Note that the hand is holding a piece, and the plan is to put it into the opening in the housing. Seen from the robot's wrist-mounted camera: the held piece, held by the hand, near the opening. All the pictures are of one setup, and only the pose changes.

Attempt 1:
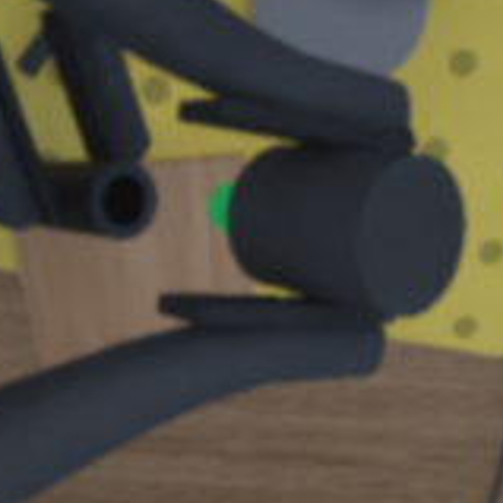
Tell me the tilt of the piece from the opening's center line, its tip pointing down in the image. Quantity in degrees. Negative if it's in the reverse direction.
-2

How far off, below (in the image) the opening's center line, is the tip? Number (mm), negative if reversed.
-0.5

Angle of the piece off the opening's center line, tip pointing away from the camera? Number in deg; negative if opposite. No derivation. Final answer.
0

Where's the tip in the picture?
(227, 207)

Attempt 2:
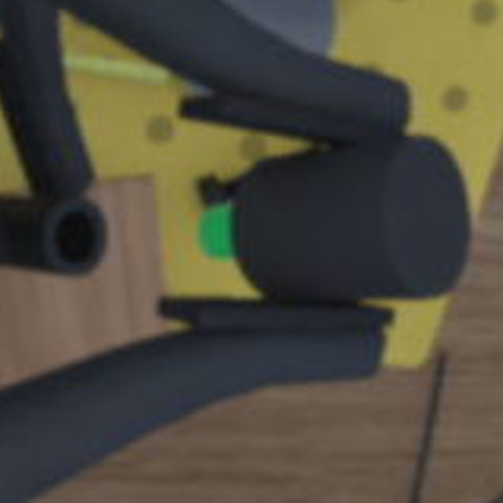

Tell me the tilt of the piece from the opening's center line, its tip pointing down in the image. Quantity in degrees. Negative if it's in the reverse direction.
+6

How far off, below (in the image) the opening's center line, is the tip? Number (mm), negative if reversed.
-2.0

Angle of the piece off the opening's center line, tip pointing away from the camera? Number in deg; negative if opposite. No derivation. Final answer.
0

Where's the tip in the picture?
(215, 233)

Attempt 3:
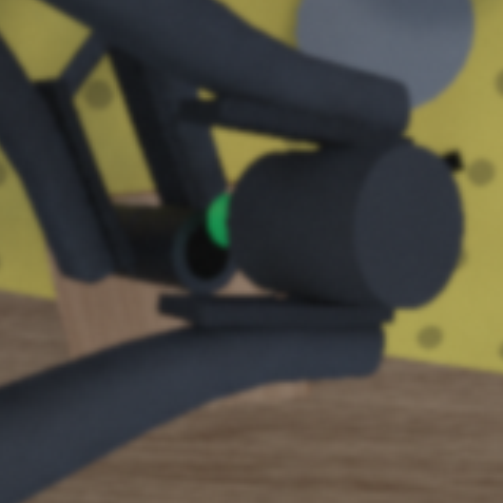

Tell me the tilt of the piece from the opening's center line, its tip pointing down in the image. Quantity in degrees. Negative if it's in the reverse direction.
+1

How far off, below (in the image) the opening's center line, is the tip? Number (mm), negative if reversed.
-4.8

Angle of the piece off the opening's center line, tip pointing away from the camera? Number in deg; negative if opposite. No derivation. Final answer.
0

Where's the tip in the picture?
(228, 219)
